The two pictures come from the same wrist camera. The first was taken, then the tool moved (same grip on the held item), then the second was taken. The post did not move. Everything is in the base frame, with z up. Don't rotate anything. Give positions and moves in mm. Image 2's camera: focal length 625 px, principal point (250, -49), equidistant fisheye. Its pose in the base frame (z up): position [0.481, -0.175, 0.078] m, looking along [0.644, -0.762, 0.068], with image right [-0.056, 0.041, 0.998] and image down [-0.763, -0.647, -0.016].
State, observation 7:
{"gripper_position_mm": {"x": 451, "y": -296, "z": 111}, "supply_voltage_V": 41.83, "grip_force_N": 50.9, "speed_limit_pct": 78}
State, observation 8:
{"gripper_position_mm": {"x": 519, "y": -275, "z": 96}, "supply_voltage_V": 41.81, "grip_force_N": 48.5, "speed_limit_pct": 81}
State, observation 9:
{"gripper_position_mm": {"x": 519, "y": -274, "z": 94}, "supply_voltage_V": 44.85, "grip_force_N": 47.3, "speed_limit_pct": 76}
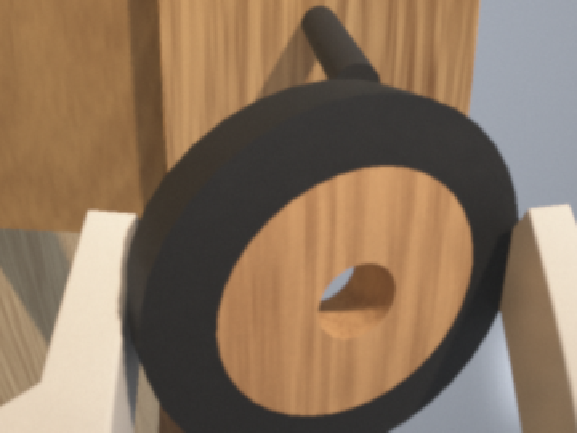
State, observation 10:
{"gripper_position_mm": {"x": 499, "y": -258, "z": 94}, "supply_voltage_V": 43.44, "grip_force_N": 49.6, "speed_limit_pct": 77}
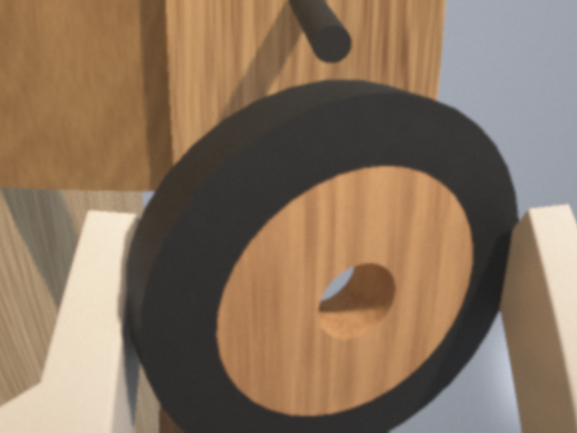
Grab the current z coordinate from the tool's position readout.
94 mm

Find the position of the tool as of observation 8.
{"x": 519, "y": -275, "z": 96}

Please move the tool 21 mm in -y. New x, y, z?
{"x": 499, "y": -279, "z": 94}

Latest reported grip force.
49.6 N
